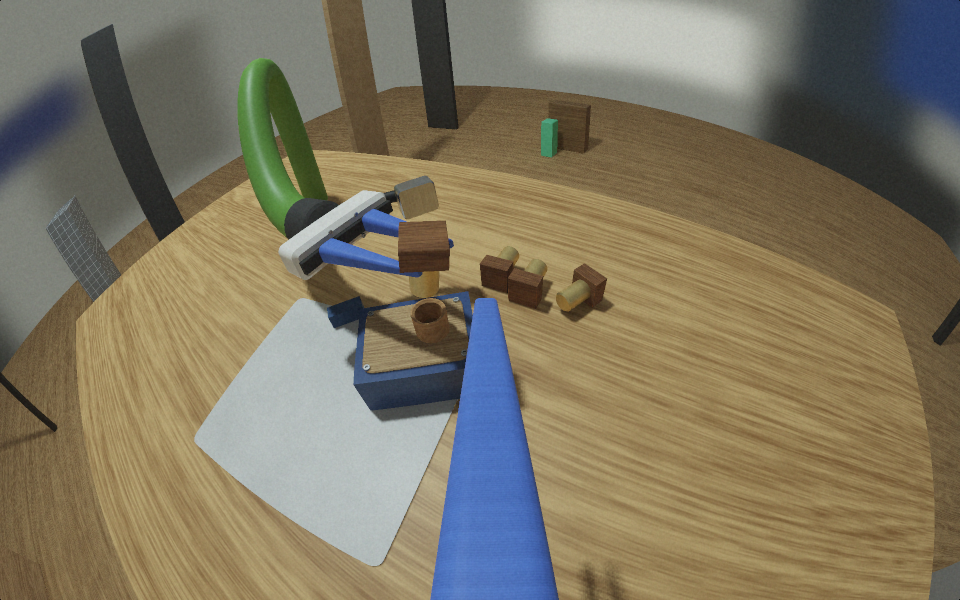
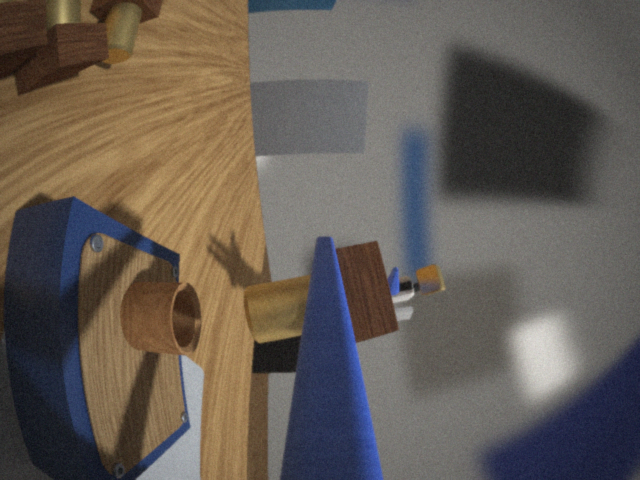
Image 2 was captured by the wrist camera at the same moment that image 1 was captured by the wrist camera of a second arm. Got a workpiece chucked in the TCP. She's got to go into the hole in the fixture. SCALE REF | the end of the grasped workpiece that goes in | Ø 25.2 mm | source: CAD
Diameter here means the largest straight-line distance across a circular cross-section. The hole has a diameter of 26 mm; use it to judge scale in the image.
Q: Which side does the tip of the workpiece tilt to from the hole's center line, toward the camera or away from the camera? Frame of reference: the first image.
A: away
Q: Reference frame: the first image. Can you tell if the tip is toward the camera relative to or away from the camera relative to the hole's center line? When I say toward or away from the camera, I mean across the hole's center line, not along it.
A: toward
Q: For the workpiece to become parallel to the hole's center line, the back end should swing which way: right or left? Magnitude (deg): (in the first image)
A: 8° left
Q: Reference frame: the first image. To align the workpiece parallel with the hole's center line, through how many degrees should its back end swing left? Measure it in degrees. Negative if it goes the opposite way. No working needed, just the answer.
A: 8
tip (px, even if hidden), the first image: (424, 288)
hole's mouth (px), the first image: (427, 310)
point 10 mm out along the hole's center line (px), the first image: (426, 303)
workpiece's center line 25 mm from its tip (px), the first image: (423, 266)
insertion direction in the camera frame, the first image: [0.07, 0.71, 0.70]
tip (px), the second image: (249, 315)
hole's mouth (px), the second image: (187, 319)
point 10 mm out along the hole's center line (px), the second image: (207, 319)
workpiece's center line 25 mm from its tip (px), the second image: (305, 304)
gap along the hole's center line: 28.7 mm
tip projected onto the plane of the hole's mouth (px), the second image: (189, 314)
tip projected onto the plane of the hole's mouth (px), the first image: (430, 311)
